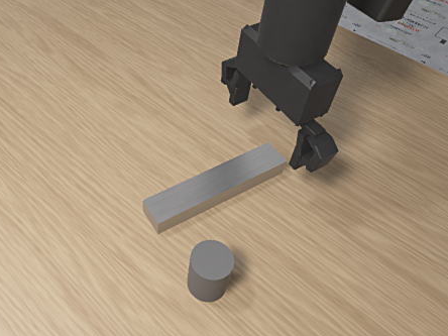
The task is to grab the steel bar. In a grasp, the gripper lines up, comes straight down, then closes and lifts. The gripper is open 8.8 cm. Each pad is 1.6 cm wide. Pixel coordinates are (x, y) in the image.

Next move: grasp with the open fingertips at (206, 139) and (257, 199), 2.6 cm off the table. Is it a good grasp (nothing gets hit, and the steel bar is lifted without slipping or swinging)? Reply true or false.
false
